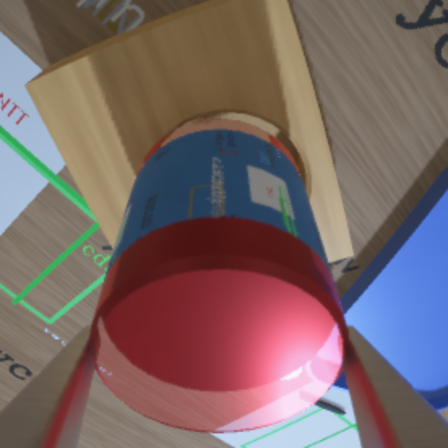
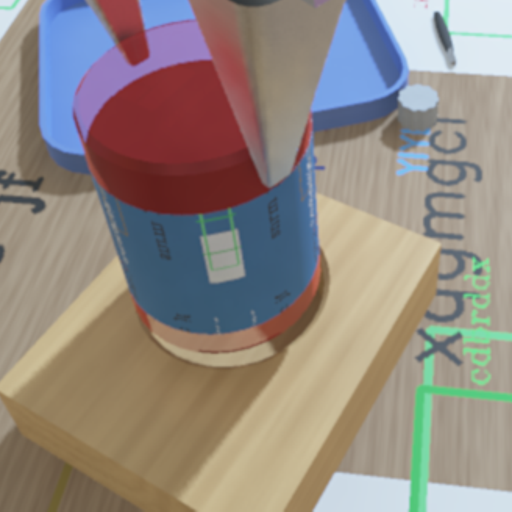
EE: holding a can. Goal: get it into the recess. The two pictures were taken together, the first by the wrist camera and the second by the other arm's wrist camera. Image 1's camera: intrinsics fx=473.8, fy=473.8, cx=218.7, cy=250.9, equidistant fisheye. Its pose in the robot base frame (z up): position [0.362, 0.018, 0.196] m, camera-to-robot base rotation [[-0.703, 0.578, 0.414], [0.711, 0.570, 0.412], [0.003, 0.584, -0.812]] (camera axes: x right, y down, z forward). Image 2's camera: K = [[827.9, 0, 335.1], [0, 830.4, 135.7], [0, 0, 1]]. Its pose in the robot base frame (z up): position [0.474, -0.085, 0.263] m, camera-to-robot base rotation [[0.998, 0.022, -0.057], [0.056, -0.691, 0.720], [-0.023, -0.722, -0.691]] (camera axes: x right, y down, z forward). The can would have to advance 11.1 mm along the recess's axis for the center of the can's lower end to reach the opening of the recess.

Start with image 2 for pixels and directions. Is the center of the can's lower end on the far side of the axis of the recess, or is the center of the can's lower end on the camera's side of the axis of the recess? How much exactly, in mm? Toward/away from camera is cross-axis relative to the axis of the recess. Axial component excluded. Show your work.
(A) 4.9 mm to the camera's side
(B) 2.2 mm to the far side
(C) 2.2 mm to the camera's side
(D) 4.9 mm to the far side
Image 2: leading end at x=226, y=273, recess at x=232, y=281
Image 1: leading end at x=218, y=195, recess at x=227, y=190
Let g be the gap along the axis, d the offset away from image 2's camera, and s the offset to the right in image 2
s ≈ -1.5 mm
In image 2 it looks 2.8 mm out along the axis: 0.6 g + 0.8 d = 2.8
In image 1 it looks -3.5 mm across the axis (right is positive): 0.86 d - 0.5 s = -3.5
Solving: g = 11.3 mm, d = -4.9 mm
So: A
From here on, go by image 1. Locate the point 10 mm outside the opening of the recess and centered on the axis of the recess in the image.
x=228, y=202
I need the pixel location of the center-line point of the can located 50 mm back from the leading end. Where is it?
x=218, y=281
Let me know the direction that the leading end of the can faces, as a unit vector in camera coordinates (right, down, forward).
[0.00, -0.58, 0.81]
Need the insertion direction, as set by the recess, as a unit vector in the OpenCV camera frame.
[0.00, -0.58, 0.81]
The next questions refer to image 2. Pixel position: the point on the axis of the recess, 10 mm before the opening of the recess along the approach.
x=229, y=263
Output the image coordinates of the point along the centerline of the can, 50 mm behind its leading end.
x=207, y=168
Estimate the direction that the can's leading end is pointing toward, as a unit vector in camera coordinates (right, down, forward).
[0.02, 0.72, 0.69]
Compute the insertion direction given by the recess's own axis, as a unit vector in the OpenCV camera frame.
[0.02, 0.72, 0.69]
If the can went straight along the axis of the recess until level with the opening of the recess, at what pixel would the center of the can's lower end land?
x=230, y=293
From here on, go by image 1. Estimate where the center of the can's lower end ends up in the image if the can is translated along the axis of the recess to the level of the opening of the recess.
x=218, y=181
